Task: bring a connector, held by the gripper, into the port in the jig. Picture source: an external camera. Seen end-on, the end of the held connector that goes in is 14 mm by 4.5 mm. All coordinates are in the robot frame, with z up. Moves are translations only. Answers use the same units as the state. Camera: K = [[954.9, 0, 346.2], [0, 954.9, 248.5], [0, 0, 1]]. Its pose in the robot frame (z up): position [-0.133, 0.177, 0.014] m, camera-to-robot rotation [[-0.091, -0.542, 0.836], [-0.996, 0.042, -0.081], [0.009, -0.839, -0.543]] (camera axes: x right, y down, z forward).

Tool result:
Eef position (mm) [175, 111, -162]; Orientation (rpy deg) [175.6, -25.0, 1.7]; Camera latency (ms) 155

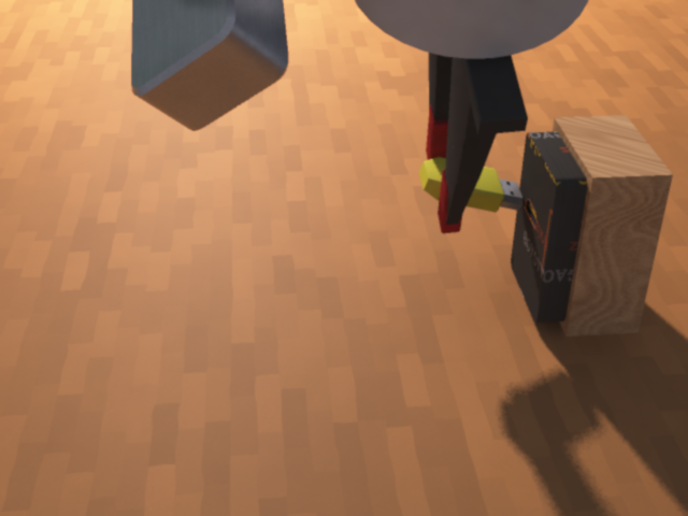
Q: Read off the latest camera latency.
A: 155 ms
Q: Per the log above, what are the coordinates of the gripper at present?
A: [175, 111, -162]
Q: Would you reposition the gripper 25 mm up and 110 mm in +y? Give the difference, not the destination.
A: [0, 110, 25]
